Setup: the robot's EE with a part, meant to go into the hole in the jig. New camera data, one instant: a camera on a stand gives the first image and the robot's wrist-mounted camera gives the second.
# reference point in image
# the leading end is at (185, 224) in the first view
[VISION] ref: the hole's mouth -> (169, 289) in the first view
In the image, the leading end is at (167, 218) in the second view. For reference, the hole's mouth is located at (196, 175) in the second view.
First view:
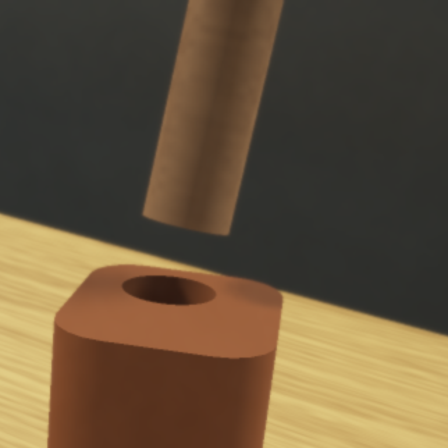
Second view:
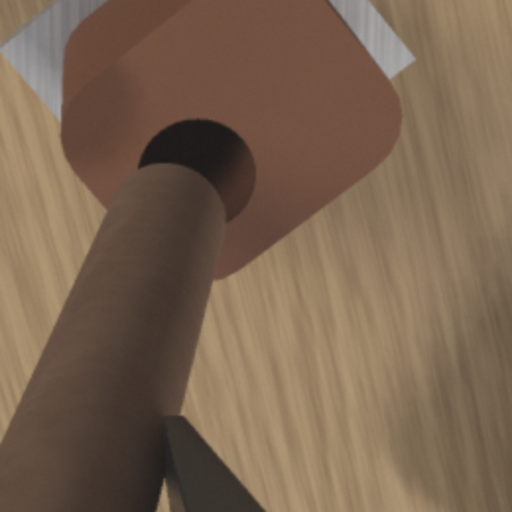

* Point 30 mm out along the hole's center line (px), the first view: (182, 151)
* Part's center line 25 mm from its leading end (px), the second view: (146, 279)
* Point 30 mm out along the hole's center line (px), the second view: (211, 239)
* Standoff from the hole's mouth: 13.4 mm
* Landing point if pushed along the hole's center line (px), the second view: (163, 190)
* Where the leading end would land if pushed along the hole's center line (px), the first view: (179, 282)
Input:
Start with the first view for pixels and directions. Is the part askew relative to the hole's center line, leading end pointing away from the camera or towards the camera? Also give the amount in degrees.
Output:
8 degrees towards
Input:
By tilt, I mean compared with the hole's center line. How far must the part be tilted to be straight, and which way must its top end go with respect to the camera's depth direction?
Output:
8 degrees, top end toward the camera
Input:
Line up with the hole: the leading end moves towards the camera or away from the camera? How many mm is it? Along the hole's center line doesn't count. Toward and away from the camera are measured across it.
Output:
6.0 mm towards
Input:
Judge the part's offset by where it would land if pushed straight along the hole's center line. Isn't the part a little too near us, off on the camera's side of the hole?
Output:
No
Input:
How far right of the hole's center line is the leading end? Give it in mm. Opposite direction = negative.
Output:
2.2
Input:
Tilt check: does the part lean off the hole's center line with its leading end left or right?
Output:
Left
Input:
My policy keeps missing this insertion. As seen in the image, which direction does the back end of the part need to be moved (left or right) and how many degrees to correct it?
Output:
Left, 7 degrees
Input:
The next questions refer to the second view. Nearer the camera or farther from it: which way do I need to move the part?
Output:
Nearer the camera.
